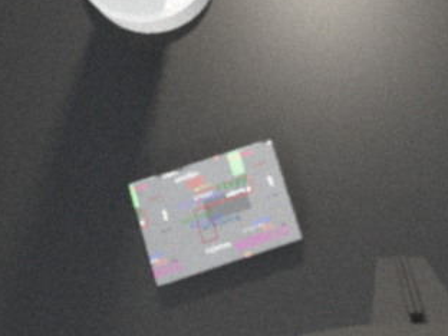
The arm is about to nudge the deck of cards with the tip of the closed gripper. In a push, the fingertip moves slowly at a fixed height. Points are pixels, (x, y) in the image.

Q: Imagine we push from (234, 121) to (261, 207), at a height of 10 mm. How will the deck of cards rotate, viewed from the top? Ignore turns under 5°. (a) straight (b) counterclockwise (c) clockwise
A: c
